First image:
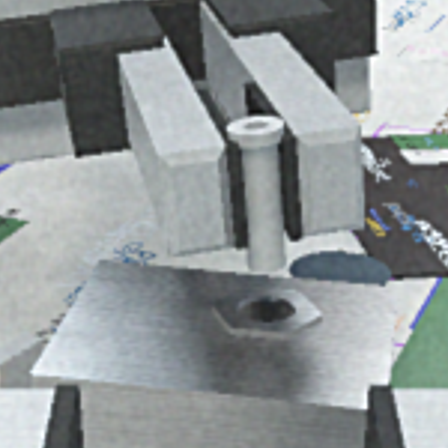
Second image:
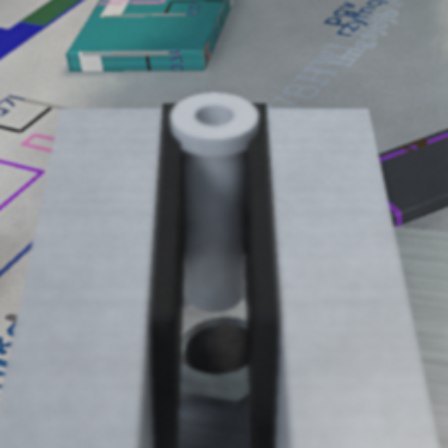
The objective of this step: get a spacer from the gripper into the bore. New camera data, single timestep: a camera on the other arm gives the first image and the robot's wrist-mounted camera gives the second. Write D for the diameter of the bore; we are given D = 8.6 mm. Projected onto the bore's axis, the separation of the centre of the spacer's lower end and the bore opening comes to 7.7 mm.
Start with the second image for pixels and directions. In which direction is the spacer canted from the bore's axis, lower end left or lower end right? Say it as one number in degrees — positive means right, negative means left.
-6.4

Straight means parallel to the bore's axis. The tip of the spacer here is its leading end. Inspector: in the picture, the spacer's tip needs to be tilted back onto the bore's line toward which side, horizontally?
Right

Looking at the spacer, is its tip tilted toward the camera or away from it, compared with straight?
away

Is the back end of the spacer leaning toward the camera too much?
Yes
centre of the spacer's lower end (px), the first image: (266,265)
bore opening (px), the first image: (266,308)
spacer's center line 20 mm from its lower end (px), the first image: (257,145)
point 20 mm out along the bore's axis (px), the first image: (271,193)
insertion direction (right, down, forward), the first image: [-0.03, 0.85, 0.53]
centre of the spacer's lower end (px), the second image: (214,293)
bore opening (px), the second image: (220,344)
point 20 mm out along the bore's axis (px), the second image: (199,201)
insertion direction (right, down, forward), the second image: [0.12, 0.84, 0.53]
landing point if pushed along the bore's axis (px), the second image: (222,345)
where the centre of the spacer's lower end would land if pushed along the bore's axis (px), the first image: (264,308)
